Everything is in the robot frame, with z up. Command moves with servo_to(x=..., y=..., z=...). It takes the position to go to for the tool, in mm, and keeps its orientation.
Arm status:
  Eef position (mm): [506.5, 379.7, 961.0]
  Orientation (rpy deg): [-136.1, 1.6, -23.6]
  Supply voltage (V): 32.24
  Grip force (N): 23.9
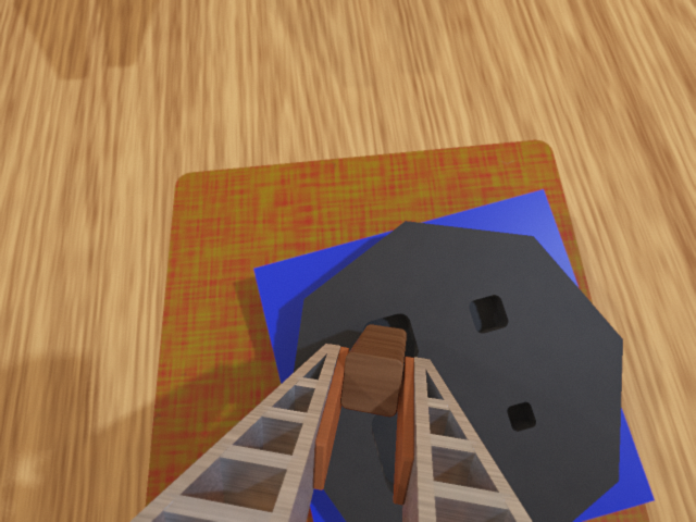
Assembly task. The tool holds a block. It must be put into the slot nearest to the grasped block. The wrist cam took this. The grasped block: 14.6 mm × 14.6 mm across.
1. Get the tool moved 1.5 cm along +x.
servo_to(x=521.5, y=379.7, z=961.0)
